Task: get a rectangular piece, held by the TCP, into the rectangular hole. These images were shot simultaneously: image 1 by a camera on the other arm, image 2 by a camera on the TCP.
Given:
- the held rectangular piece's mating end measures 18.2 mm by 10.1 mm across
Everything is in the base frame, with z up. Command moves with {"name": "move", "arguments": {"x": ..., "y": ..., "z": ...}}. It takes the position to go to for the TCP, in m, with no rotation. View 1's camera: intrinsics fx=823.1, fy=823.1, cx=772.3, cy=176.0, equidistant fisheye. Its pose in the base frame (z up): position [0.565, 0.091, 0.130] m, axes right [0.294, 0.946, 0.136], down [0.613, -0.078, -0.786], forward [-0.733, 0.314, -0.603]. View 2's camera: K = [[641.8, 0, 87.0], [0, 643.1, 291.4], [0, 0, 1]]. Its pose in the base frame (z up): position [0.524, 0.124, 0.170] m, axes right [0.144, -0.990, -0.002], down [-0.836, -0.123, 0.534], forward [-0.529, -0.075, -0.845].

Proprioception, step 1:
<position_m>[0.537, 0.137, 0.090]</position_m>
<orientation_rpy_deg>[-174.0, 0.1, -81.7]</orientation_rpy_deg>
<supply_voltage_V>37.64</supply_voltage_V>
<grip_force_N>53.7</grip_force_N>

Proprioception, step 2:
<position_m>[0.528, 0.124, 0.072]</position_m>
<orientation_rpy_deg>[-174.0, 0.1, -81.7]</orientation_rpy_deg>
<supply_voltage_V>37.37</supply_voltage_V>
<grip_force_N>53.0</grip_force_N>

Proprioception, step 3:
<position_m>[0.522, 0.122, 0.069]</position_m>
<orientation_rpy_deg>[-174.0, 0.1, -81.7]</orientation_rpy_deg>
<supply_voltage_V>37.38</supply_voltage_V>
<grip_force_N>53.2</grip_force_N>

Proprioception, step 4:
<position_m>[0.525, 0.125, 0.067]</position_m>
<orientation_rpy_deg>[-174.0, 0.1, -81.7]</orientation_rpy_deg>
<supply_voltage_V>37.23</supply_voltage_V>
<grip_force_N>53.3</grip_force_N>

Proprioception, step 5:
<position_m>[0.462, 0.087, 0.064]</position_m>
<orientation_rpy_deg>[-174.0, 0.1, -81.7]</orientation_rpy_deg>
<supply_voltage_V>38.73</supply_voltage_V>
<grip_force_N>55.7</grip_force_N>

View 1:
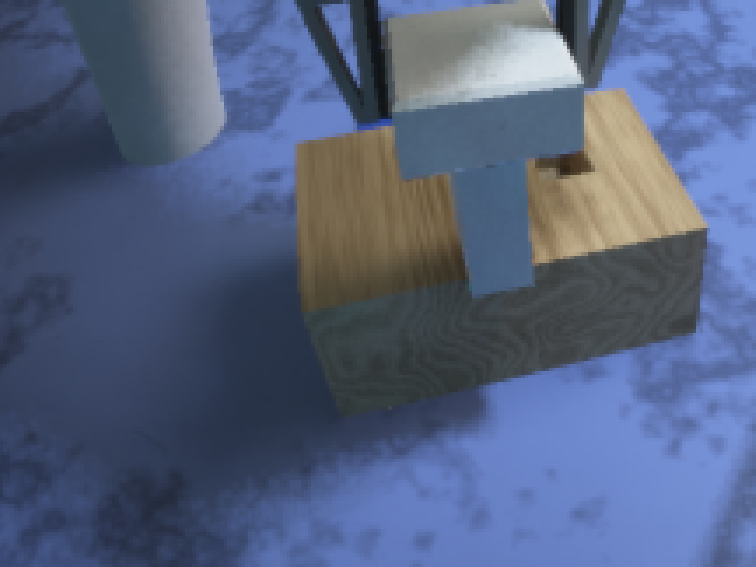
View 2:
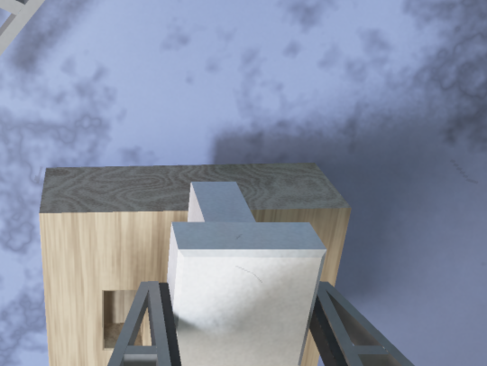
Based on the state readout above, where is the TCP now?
[0.462, 0.087, 0.064]
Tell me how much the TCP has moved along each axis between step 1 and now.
[-0.075, -0.050, -0.026]
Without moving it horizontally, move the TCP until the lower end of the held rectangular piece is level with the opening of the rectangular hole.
{"name": "move", "arguments": {"x": 0.462, "y": 0.087, "z": 0.059}}
